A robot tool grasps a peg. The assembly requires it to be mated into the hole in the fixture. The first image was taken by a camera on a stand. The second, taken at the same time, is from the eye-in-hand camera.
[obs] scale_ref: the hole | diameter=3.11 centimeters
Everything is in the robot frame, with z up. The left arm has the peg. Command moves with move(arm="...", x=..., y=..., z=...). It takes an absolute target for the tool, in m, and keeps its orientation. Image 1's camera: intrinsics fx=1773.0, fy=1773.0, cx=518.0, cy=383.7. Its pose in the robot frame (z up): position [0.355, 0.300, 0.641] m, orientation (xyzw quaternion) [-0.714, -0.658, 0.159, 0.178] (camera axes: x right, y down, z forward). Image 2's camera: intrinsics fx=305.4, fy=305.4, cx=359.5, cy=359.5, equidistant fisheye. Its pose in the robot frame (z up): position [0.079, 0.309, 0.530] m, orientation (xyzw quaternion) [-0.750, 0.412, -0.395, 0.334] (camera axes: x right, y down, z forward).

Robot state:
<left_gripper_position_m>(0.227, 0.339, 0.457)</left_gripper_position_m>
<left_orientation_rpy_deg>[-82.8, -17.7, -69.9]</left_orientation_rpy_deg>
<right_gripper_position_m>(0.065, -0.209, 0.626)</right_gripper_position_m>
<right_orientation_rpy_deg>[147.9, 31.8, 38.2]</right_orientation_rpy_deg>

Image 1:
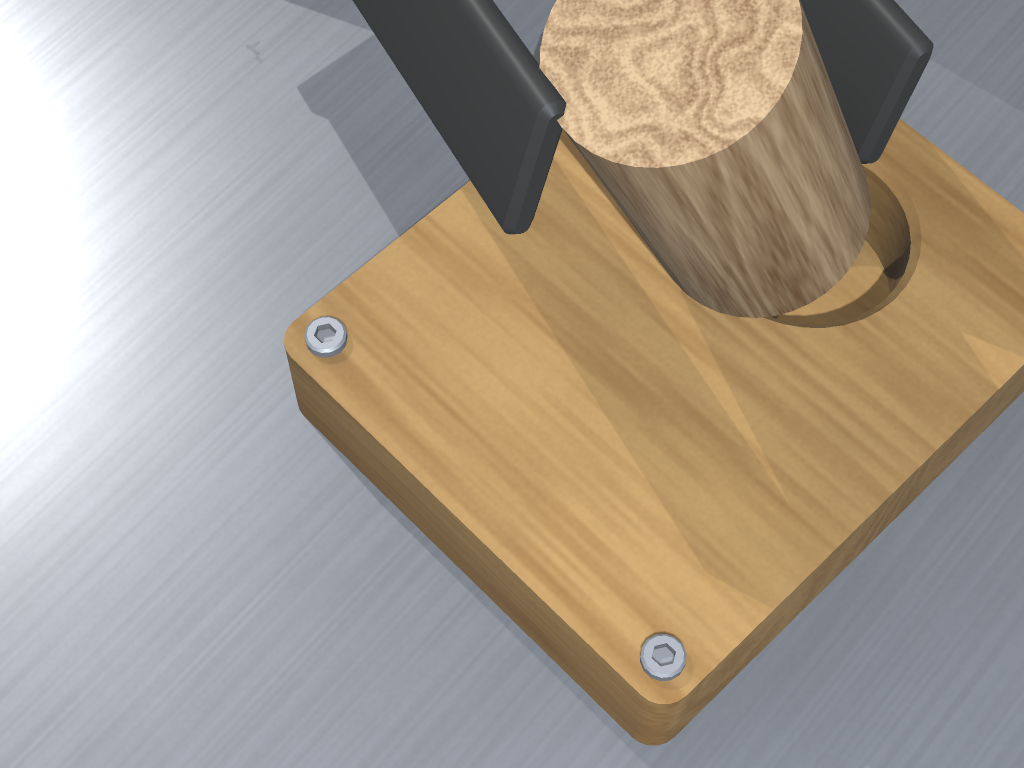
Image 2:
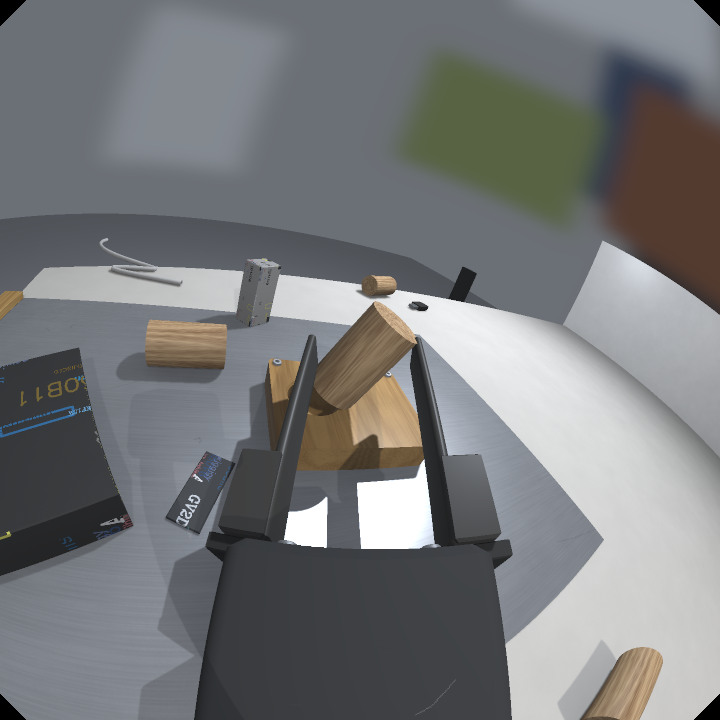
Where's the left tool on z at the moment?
0.457 m
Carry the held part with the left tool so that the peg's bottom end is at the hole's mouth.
move(arm="left", x=0.224, y=0.348, z=0.447)
